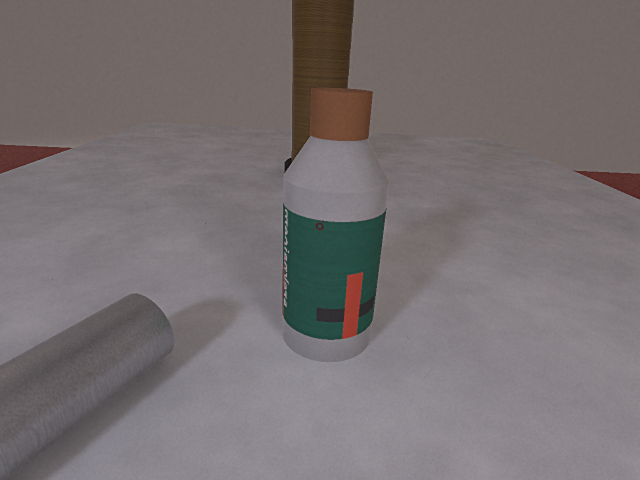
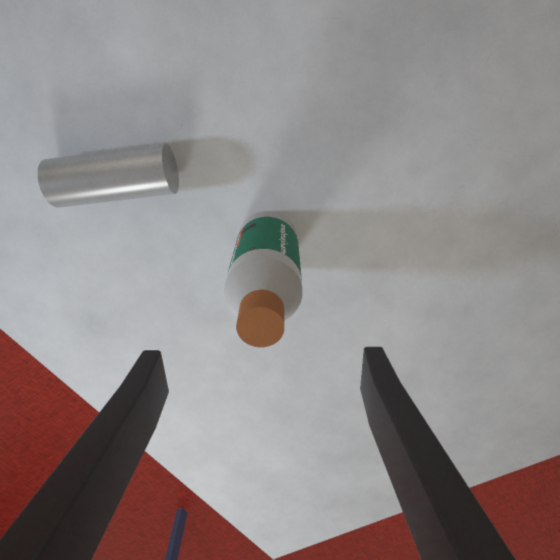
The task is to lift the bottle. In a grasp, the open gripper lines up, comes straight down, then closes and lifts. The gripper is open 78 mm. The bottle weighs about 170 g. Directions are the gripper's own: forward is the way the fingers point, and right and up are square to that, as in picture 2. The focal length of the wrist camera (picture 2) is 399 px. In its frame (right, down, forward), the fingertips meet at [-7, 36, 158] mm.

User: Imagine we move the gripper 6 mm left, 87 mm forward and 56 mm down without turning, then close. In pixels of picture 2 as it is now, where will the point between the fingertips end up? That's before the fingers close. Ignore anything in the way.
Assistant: [263, 349]

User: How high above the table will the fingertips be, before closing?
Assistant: 115 mm

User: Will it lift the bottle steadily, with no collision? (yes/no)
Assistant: no

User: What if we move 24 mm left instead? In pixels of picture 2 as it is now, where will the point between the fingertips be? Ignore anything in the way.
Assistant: [203, 371]

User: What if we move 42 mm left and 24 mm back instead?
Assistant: [138, 419]
